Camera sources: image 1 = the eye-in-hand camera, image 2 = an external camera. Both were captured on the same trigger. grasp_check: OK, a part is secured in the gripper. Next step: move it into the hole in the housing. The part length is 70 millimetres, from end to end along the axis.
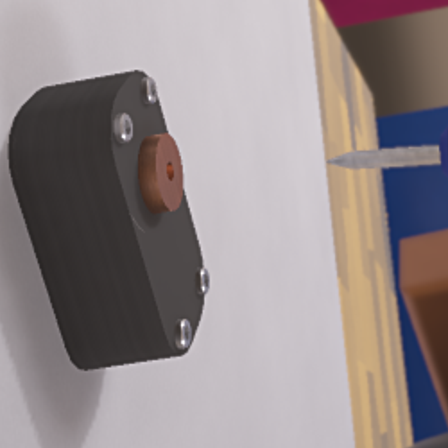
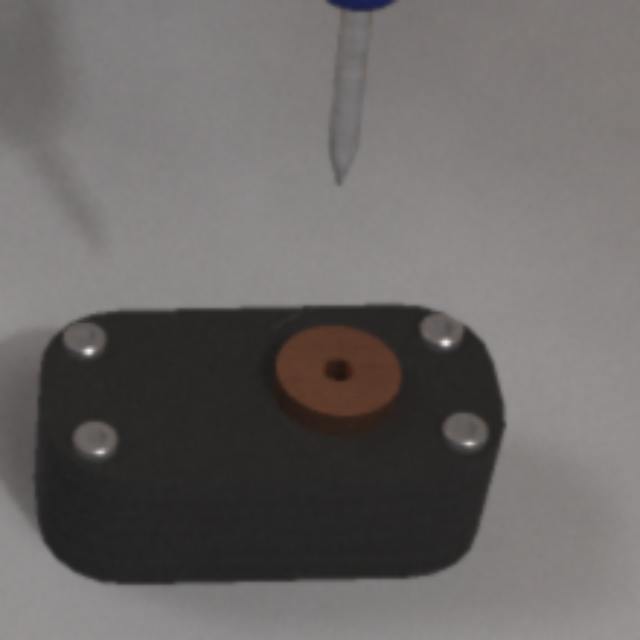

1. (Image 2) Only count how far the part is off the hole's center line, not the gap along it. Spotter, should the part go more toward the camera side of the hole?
No
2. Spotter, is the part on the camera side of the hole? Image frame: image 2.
Yes
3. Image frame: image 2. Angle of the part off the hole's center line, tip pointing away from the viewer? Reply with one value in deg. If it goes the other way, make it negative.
-10
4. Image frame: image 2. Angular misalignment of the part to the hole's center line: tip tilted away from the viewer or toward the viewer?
Toward
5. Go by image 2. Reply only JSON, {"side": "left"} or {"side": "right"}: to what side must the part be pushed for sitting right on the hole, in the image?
{"side": "right"}
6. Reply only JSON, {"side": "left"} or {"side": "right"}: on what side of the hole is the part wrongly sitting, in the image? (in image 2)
{"side": "left"}
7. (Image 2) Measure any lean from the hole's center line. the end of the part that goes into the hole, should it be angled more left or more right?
left
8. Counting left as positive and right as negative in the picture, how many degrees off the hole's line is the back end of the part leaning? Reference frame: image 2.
3°
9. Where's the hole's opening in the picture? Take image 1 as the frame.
(170, 171)
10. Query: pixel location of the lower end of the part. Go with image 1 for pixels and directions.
(326, 161)
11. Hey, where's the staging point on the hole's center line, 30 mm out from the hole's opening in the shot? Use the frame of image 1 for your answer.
(326, 144)
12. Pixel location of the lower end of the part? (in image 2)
(339, 185)
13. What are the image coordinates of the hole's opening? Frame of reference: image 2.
(338, 370)
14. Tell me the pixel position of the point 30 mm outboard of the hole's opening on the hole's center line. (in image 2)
(374, 174)
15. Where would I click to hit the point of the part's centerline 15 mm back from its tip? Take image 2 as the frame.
(351, 59)
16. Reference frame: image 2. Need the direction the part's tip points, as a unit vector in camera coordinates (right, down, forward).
[0.03, 0.78, 0.62]
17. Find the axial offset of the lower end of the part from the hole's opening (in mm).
29.1
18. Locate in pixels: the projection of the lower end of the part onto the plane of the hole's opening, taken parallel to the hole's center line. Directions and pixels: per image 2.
(306, 374)
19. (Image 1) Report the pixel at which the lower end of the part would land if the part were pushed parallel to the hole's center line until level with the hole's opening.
(175, 187)
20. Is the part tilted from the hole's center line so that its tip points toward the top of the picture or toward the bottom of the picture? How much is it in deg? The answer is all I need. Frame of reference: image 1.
5° up
